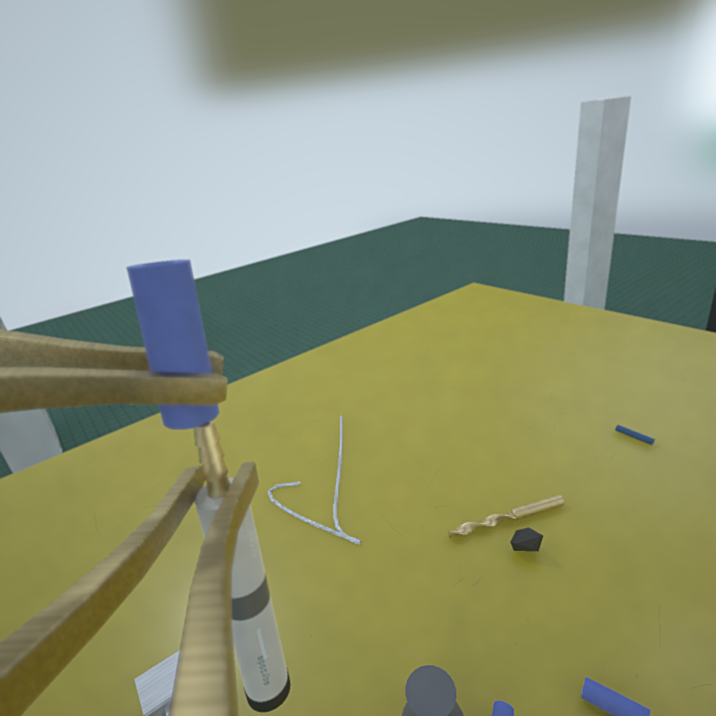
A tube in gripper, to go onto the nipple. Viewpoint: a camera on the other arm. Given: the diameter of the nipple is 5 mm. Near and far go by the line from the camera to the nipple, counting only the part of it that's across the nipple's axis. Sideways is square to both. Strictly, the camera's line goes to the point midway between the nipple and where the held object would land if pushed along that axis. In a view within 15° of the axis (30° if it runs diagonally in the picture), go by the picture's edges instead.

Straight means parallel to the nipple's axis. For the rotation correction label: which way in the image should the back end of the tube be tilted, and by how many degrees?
Left, 2°
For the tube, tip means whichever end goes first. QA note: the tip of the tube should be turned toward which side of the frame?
Right
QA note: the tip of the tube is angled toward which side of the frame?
Left
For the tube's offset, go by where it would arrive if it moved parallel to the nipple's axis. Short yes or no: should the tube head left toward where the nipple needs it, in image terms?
No
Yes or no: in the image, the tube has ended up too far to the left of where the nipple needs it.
Yes
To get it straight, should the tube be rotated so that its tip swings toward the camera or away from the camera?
Away from the camera
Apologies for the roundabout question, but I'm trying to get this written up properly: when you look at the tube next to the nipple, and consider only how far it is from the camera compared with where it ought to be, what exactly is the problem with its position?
It's too close to the camera
